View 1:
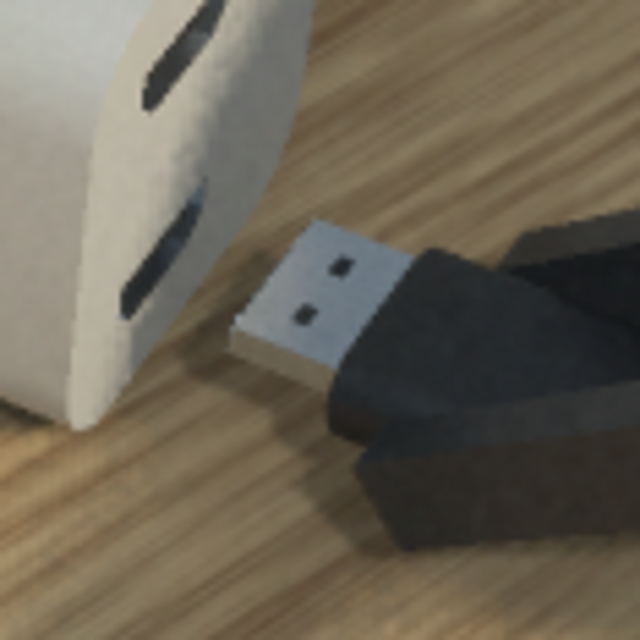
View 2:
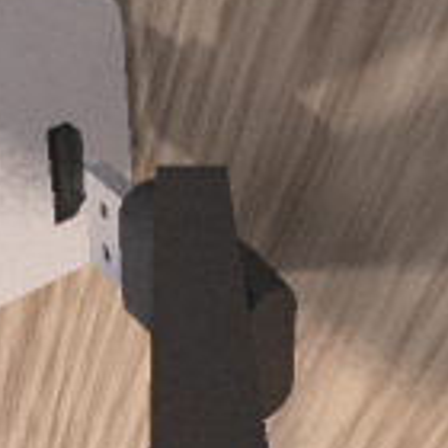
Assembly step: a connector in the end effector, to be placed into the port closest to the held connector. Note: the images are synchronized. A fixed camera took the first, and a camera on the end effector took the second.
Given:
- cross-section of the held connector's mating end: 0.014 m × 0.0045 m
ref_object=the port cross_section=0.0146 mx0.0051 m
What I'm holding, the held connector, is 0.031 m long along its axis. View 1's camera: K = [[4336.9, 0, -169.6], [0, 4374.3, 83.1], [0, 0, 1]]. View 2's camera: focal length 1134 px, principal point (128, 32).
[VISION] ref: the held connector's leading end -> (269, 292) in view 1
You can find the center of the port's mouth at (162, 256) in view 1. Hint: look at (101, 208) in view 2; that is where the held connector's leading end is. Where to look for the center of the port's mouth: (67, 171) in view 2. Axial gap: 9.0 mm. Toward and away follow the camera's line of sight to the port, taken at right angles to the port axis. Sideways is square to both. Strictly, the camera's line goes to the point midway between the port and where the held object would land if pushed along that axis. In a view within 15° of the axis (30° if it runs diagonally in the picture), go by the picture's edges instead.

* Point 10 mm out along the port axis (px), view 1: (281, 304)
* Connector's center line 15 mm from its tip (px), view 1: (451, 366)
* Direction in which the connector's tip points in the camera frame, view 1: [-0.86, -0.34, 0.39]
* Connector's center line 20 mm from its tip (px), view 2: (202, 296)
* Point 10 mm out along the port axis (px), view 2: (112, 206)
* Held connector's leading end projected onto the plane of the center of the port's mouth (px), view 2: (61, 176)
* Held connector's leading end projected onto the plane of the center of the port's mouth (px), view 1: (161, 249)
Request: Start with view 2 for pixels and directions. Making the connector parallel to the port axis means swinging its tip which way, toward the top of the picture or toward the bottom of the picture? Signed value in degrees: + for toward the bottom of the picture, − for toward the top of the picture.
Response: 2
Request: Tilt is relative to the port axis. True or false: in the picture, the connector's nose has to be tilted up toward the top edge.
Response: False
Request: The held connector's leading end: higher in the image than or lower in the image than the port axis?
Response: Lower
